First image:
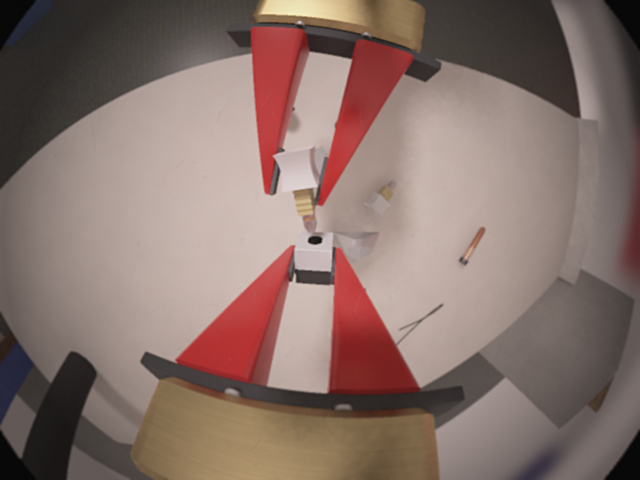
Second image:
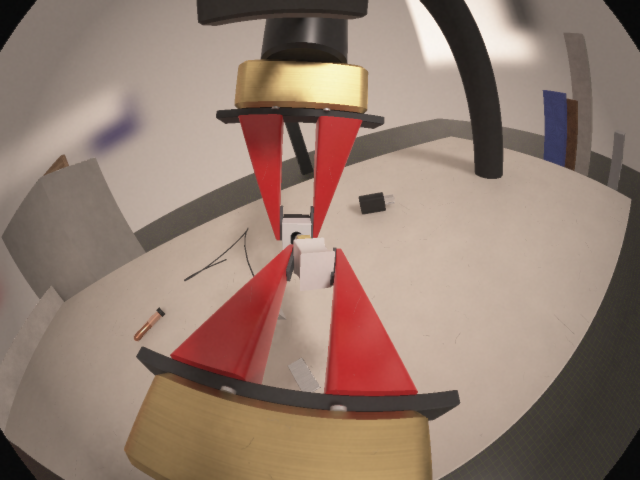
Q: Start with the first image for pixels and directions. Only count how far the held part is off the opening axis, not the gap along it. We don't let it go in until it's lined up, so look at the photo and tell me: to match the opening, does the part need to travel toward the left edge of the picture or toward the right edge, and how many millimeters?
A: Toward the right edge, 2 mm
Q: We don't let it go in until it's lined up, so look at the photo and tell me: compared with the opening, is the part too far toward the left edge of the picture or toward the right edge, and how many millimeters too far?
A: Toward the left edge, 2 mm
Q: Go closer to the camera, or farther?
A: Farther.
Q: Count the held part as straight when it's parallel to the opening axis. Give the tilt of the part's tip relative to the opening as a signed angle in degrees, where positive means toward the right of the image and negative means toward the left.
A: +11.0°
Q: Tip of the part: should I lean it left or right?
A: Left.
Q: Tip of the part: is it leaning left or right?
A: Right.
